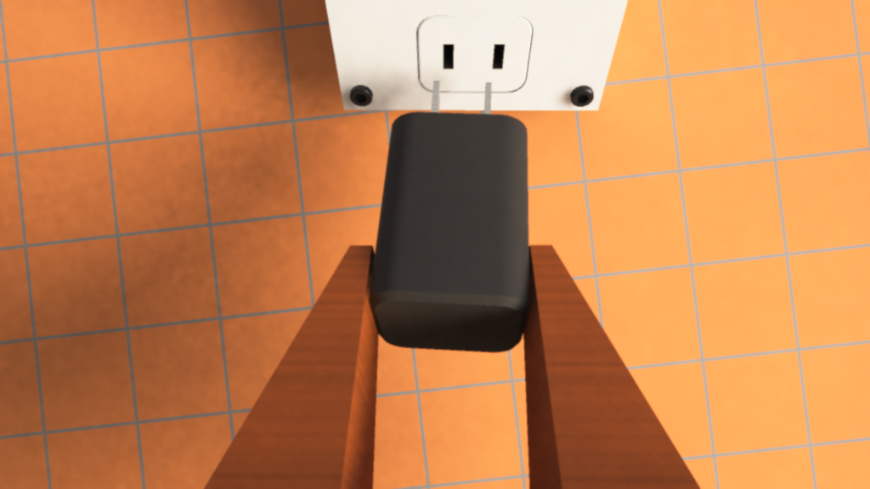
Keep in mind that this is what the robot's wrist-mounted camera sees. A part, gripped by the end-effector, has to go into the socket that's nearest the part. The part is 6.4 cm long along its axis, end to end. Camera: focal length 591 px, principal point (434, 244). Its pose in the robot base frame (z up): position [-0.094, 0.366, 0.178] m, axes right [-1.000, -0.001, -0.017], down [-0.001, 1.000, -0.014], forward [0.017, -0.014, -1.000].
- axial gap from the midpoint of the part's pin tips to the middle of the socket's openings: 9.0 mm

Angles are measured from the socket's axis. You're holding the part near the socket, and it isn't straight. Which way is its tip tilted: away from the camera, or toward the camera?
toward

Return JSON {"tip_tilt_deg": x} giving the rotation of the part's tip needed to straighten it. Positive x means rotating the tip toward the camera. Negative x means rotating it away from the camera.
{"tip_tilt_deg": -7.3}

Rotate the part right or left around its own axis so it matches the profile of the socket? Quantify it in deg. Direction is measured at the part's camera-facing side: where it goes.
right, 0.7 degrees

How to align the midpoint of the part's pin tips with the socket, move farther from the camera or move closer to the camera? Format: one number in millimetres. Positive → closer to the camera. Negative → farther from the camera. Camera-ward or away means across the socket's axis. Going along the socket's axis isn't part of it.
3.0

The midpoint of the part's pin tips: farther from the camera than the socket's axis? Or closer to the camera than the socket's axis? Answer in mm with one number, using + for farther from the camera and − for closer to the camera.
3.0
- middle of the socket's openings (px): (473, 56)

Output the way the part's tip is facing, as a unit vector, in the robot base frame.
[-0.06, -0.88, -0.47]
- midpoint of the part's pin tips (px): (462, 89)

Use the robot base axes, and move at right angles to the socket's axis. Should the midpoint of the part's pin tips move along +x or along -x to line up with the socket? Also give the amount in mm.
-x, 2.8 mm

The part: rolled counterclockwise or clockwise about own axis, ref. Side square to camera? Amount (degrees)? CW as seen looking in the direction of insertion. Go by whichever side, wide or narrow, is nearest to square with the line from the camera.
counterclockwise, 1.6 degrees

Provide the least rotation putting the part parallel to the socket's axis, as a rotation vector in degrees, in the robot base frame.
[7, -2, 2]
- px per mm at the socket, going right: 3.9
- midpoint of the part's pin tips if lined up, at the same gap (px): (474, 79)
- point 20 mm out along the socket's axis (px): (475, 109)
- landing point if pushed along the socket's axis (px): (462, 67)
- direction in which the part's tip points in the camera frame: [0.07, -0.87, 0.49]
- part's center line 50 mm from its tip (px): (452, 268)
